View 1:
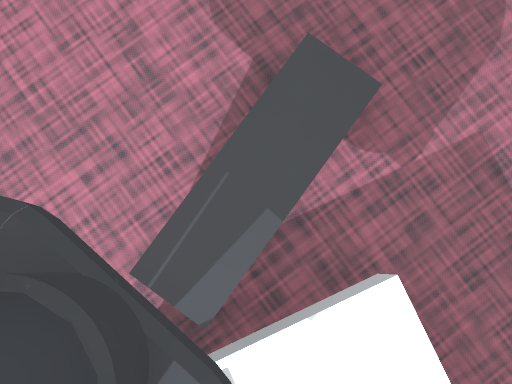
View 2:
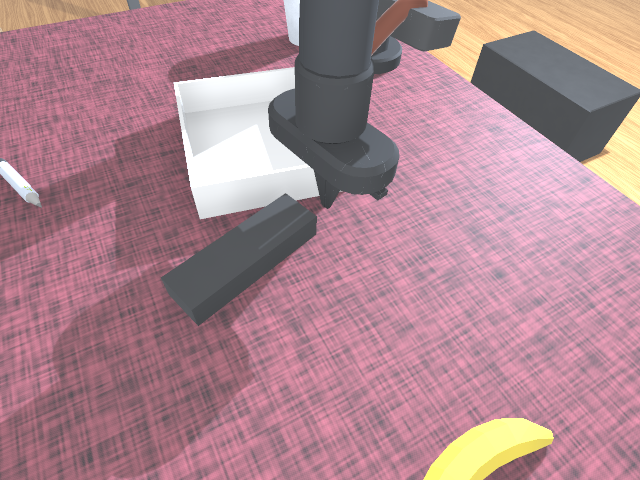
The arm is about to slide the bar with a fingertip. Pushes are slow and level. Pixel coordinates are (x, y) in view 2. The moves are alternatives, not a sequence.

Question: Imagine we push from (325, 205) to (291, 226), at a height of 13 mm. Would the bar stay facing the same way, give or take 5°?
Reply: Yes

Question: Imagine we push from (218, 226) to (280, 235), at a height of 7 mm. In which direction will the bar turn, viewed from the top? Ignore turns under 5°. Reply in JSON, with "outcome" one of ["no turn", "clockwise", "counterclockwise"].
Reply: {"outcome": "clockwise"}

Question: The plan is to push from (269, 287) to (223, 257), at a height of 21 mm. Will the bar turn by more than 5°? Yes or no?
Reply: Yes

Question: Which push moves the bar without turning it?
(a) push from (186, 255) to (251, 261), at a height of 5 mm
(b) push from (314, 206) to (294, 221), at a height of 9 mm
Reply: (b)

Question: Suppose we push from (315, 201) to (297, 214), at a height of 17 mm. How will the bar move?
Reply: It slides along with almost no turn.
